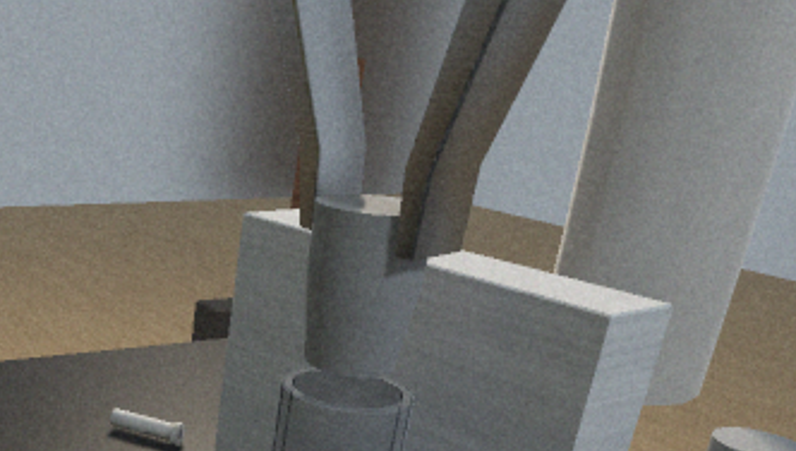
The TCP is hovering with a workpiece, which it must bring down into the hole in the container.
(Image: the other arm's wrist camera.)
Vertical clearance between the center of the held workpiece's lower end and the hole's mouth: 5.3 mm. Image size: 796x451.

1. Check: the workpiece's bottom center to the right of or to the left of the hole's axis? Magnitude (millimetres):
0.7 mm left
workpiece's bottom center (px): [348, 362]
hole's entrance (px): [347, 388]
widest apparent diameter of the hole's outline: 112 px
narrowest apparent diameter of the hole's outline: 35 px
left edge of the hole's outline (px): [292, 379]
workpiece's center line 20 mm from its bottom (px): [363, 279]
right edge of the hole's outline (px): [403, 396]
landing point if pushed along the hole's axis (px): [344, 383]
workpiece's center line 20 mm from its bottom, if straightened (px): [363, 279]
